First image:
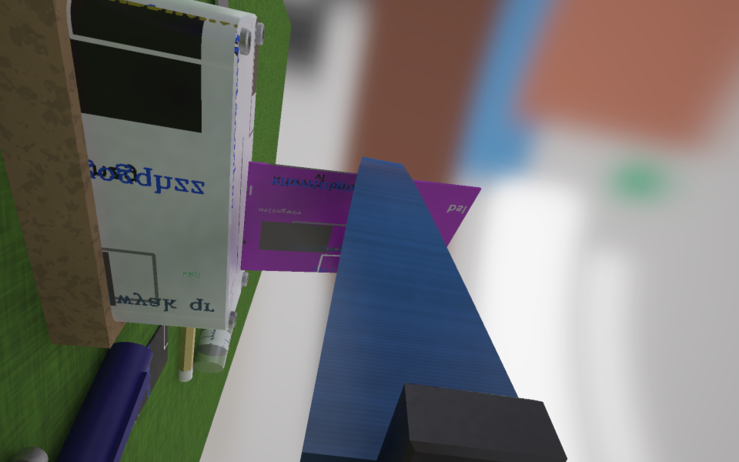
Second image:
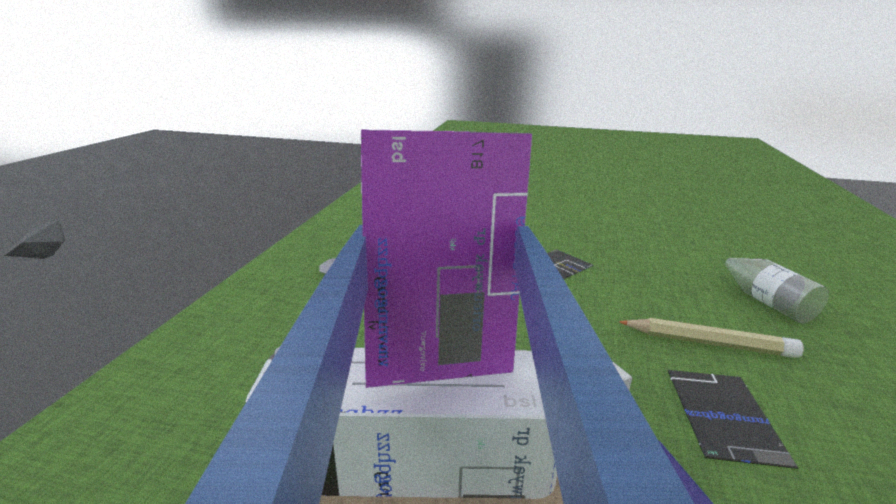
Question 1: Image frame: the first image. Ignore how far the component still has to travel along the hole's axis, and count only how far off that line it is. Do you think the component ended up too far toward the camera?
No
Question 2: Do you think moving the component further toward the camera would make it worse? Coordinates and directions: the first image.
No
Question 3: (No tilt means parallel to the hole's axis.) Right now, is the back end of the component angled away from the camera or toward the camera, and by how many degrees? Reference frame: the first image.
Away from the camera, 8 degrees
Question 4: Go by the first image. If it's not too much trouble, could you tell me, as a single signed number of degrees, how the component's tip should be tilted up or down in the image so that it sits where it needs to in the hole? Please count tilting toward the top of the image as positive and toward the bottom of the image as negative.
+4°
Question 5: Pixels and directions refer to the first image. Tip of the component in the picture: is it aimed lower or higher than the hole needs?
lower
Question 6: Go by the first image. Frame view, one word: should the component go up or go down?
up
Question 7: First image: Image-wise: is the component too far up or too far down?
Too far down
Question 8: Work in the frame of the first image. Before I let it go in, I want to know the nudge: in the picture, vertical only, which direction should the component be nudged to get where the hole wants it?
Up
